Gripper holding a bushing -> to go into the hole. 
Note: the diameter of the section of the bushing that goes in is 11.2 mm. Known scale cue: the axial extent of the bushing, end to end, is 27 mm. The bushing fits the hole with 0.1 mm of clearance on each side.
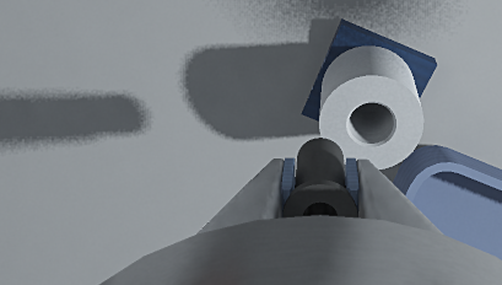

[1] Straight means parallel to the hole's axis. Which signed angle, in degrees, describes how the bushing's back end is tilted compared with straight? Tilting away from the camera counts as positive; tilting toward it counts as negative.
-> -2.3°

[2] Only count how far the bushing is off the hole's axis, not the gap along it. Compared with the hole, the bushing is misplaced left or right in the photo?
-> Left

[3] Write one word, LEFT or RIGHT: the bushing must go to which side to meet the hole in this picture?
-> RIGHT

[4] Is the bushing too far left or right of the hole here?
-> left

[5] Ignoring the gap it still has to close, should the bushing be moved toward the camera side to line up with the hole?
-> Yes

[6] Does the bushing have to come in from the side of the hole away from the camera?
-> Yes

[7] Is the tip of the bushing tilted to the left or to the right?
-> The tip is tilted to the left.

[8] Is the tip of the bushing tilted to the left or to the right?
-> The tip is tilted to the left.
